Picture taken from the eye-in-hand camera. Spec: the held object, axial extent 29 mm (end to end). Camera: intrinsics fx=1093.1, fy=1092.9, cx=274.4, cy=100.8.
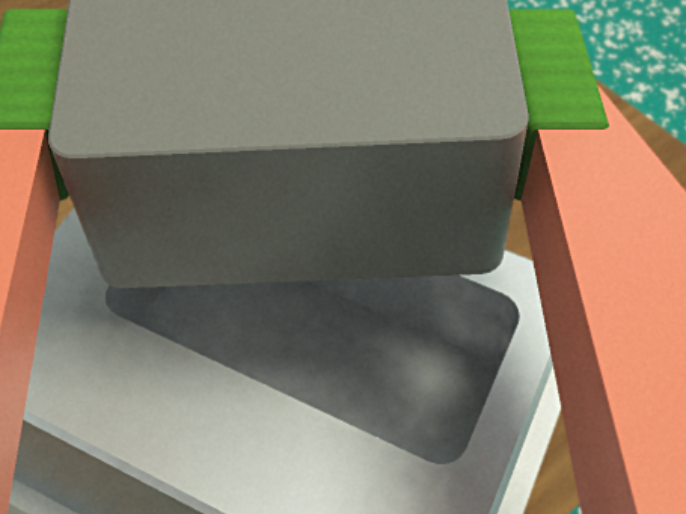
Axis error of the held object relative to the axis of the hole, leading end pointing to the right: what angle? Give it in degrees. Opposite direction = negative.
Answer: 4
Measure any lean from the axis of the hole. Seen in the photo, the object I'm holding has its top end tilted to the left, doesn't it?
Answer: Yes
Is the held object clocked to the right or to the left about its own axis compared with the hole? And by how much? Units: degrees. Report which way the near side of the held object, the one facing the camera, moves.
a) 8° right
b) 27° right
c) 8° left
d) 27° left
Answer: b
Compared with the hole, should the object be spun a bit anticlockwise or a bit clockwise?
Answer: clockwise
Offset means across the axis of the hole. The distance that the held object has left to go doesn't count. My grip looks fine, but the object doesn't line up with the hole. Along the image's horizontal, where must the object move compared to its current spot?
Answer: To the right of it.
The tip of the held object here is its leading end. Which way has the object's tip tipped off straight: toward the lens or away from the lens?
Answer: Away from the lens, by 6°.
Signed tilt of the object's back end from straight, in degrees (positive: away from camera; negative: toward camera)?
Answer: -6°
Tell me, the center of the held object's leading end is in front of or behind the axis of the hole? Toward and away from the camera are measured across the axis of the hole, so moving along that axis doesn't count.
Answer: behind
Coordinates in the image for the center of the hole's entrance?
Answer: [311, 303]
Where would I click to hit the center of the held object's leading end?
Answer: [298, 193]
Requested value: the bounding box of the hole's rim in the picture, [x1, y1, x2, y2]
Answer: [94, 167, 526, 474]
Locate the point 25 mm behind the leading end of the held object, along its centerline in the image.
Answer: [286, 73]
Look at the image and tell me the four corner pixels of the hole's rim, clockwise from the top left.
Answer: [196, 167], [526, 303], [455, 474], [94, 304]
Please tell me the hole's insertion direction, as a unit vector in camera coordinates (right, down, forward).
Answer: [-0.01, 0.69, 0.72]
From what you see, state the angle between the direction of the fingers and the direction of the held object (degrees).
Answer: 83°
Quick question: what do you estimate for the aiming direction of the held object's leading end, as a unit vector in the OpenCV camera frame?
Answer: [0.07, 0.62, 0.78]
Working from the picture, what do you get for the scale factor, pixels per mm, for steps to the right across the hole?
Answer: 7.3
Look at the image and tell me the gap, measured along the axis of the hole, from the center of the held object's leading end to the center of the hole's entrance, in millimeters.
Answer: 13.7 mm
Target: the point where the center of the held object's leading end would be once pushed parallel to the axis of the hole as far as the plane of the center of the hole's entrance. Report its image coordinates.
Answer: [295, 253]
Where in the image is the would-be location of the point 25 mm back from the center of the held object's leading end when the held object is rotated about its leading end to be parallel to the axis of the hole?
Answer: [304, 58]
